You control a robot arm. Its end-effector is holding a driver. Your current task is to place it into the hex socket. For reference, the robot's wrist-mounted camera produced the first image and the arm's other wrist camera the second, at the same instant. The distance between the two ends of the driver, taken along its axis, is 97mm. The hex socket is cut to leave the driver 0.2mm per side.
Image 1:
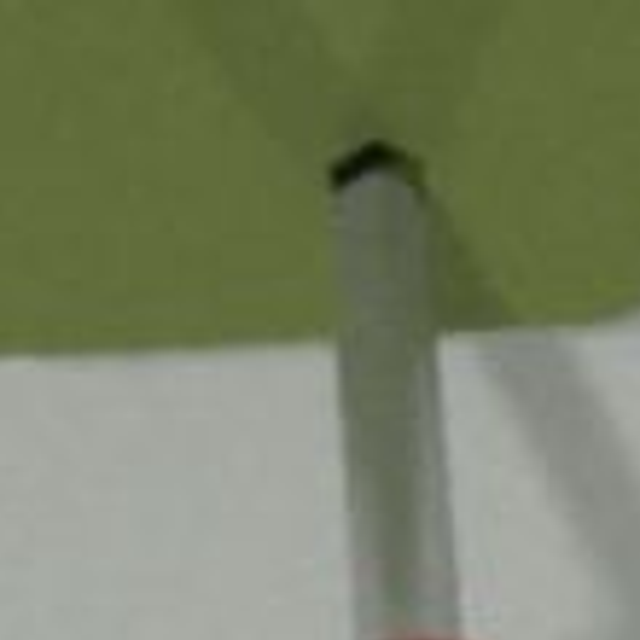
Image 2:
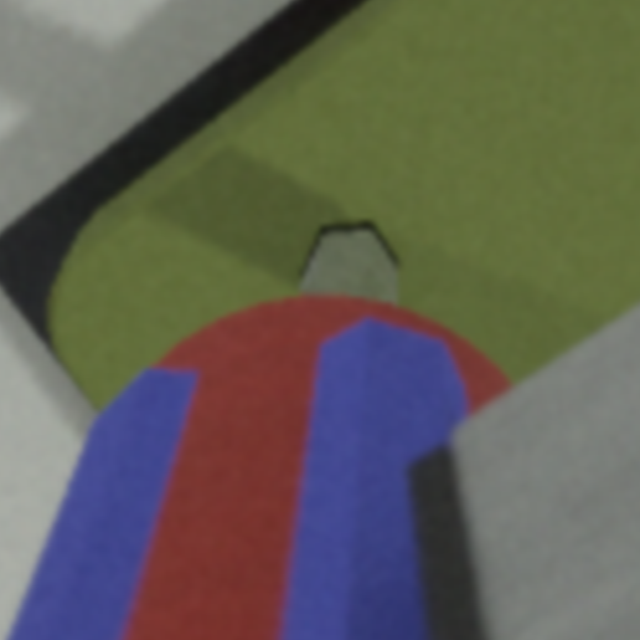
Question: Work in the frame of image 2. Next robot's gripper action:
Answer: It's lined up and straight, so guide it straight in.
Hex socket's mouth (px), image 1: x=377, y=188
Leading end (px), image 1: x=376, y=210
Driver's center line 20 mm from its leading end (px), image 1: x=394, y=457
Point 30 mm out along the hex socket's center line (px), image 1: x=406, y=565
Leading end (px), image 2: x=350, y=272
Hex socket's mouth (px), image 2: x=350, y=267
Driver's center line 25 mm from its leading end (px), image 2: x=337, y=401
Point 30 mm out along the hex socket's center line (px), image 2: x=334, y=426
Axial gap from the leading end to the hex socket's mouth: 2 mm
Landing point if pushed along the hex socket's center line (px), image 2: x=351, y=264
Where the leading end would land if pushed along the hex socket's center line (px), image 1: x=375, y=190
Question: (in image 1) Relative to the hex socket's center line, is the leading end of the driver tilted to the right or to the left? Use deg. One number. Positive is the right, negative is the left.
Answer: 0
